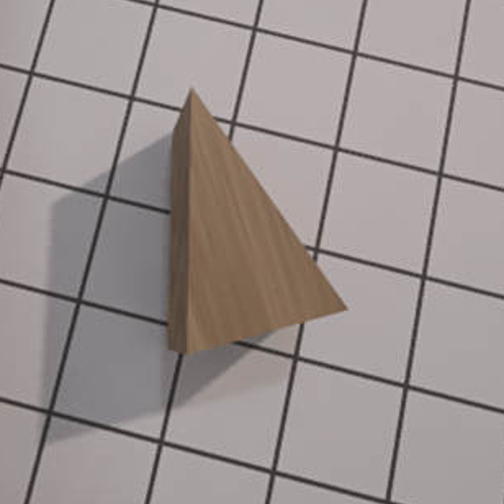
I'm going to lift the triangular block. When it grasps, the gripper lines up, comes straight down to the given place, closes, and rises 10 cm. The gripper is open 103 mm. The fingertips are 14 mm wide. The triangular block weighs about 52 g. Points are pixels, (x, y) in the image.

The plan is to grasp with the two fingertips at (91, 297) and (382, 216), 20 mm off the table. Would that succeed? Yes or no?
Yes
